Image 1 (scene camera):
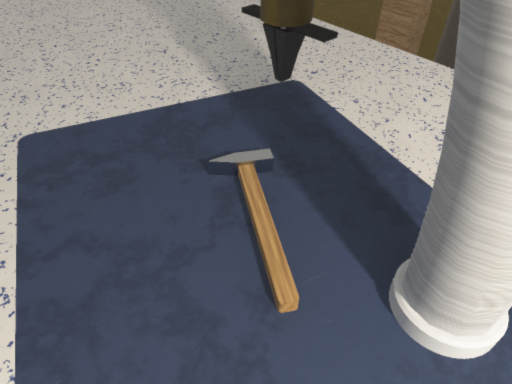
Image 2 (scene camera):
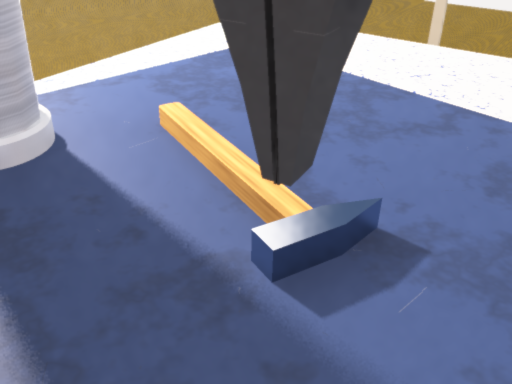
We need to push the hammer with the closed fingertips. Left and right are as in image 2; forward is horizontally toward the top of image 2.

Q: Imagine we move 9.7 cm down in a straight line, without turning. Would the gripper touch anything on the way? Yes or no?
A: Yes
